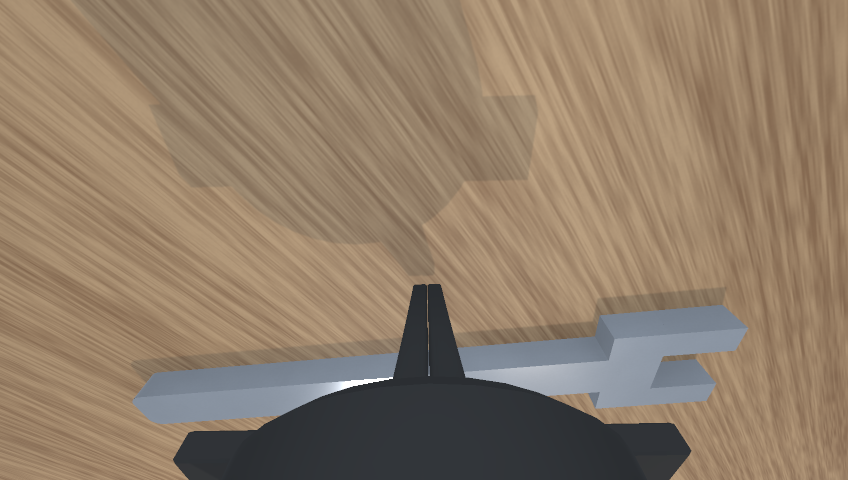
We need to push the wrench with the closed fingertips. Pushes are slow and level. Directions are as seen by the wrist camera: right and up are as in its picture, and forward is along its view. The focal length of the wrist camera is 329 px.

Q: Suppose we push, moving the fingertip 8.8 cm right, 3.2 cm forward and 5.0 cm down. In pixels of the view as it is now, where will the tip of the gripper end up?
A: [623, 390]

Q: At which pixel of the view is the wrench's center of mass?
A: [444, 376]

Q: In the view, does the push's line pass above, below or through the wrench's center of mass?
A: Above it

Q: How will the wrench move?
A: It slides, and turns clockwise by about 15° (seen from above).

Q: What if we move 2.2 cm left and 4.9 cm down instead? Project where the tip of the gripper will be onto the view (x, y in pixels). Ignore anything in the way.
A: [365, 430]

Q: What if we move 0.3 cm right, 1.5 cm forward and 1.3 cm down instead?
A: [434, 317]

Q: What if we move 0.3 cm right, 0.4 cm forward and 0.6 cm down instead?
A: [434, 304]
